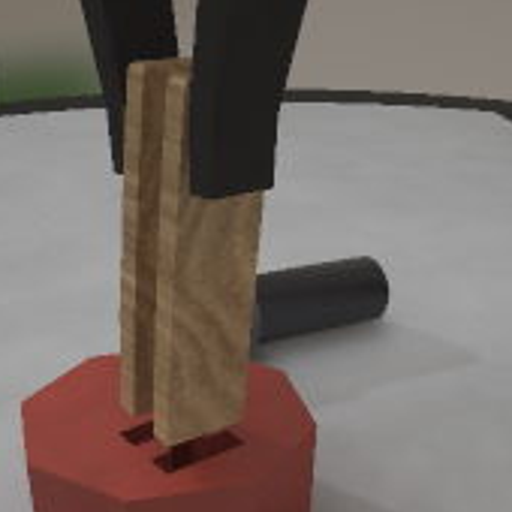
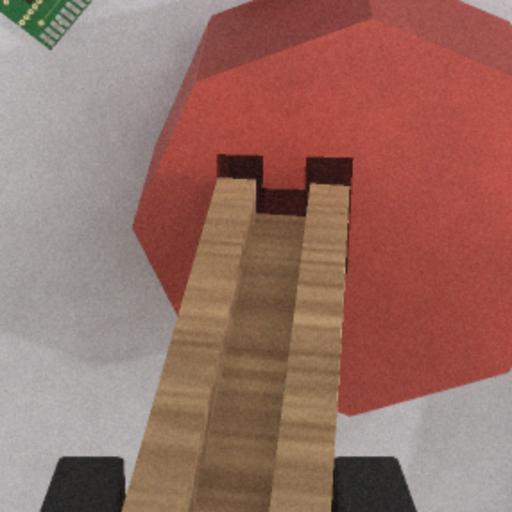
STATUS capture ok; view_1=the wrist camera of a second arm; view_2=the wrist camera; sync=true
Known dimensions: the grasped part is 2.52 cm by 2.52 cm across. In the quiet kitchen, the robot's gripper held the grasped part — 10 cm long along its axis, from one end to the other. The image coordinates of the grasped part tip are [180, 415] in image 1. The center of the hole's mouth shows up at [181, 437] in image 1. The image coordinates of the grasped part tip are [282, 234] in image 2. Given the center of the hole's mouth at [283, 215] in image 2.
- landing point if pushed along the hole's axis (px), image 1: [181, 437]
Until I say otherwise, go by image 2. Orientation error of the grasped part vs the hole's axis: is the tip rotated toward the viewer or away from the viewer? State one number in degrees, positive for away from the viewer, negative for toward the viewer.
-1
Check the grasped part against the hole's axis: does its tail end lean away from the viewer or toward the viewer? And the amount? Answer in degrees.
away, 1 deg
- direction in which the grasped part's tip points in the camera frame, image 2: [0.13, -0.42, 0.90]
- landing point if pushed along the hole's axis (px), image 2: [283, 215]
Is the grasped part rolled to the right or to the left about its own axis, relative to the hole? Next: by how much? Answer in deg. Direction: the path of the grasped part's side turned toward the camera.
0 deg
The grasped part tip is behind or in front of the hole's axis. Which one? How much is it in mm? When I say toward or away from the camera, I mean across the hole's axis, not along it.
0.0 mm
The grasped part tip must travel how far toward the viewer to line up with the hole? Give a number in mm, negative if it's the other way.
0.0
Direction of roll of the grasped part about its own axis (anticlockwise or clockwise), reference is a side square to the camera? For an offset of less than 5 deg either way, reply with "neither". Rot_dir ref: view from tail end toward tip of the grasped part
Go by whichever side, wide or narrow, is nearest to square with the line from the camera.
anticlockwise
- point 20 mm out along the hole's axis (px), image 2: [281, 270]
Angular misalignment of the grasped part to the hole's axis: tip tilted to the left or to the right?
right
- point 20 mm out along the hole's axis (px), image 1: [179, 377]
